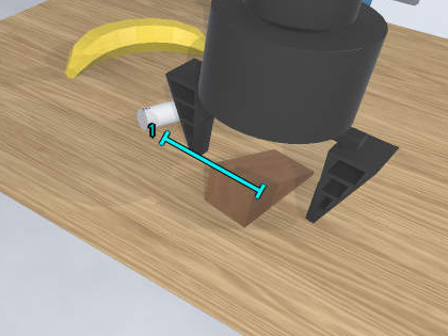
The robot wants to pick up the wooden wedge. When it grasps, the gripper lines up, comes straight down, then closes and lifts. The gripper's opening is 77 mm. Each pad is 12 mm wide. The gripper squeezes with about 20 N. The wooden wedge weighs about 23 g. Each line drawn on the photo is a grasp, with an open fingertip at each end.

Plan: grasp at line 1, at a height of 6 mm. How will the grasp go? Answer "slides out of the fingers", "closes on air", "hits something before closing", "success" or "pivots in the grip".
hits something before closing
